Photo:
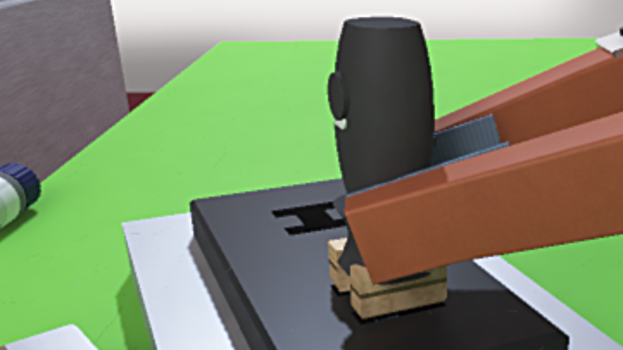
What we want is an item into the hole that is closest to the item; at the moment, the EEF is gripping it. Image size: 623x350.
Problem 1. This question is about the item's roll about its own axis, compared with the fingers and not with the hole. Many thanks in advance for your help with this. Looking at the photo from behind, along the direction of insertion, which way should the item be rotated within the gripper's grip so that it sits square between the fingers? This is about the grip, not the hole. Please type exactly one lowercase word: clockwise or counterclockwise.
clockwise
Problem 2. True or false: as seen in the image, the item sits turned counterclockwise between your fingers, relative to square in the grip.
True
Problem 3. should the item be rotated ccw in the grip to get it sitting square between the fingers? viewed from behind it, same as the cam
no
